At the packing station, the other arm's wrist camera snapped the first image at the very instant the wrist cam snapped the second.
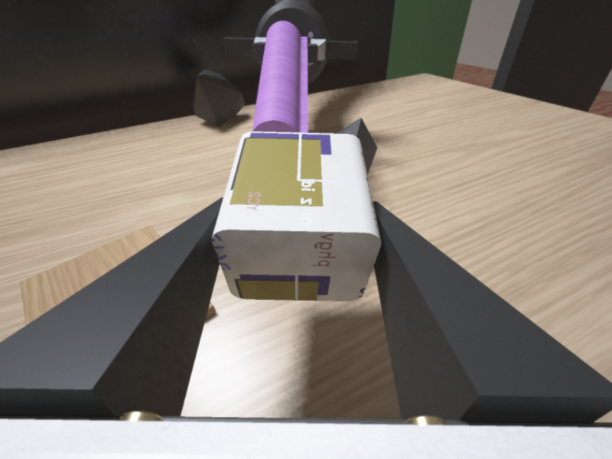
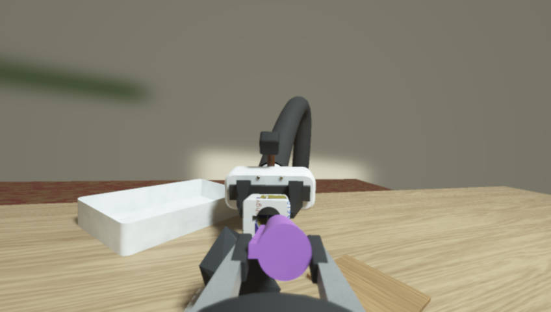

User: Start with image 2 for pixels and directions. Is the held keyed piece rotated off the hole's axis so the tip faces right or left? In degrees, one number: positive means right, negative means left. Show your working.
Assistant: Tip at (279, 229)
50 mm back along its center line: (280, 235)
If it were straight, that would be at (279, 245)
The difference has a component of 1.1 px right
At about 1.41 px/mm, that's 1.1 / 1.41 = 0.8 mm
Its back end leans asin(0.8 / 50) = 1° that way, so its tip points left
Answer: -1
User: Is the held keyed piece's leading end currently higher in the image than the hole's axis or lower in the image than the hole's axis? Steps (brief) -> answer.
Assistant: Tip at (279, 229), hole at (268, 219)
Gap along the axis ≈ 30.0 mm
Pushed straight in, it lands at (279, 222)
Its miss has a component of 2.7 px down in the image
Scale that way ≈ 0.97 px/mm
Offset = 2.7 / 0.97 = 2.8 mm
Answer: Lower
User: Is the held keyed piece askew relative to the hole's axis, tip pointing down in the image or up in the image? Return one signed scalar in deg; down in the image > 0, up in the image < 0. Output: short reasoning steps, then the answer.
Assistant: Tip at (279, 229)
50 mm back along its center line: (280, 235)
If it were straight, that would be at (279, 245)
The difference has a component of 9.7 px up in the image
At about 1.44 px/mm, that's 9.7 / 1.44 = 6.7 mm
Its back end leans asin(6.7 / 50) = 8° that way, so its tip points down in the image
Answer: 8
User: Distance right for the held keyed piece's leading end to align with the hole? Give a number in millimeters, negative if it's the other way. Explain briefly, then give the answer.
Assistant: Tip at (279, 229), hole at (268, 219)
Gap along the axis ≈ 30.0 mm
Pushed straight in, it lands at (279, 222)
Its miss has a component of 10.4 px right
Scale that way ≈ 0.96 px/mm
Offset = 10.4 / 0.96 = 10.8 mm
Answer: -10.8
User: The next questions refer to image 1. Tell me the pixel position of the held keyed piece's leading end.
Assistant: (275, 141)
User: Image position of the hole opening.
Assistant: (294, 173)
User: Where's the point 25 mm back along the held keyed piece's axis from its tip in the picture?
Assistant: (278, 112)
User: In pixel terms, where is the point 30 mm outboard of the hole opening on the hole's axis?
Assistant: (296, 137)
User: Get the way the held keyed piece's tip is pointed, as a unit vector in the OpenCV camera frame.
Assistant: [0.00, 0.84, -0.54]
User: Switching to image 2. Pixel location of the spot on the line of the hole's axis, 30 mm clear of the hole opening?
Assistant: (267, 225)
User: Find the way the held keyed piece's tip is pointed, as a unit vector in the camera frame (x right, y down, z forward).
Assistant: [0.01, 0.20, 0.98]
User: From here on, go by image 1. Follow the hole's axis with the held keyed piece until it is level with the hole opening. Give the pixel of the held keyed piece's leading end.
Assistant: (270, 177)
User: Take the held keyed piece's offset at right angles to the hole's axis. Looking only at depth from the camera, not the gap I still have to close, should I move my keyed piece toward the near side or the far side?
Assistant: Toward the near side.
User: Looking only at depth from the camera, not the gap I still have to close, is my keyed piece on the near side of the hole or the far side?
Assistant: It's on the far side.
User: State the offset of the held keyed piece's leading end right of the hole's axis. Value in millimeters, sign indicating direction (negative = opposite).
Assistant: -10.5
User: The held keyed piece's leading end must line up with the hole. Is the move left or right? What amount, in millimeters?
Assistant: 10.5 mm right
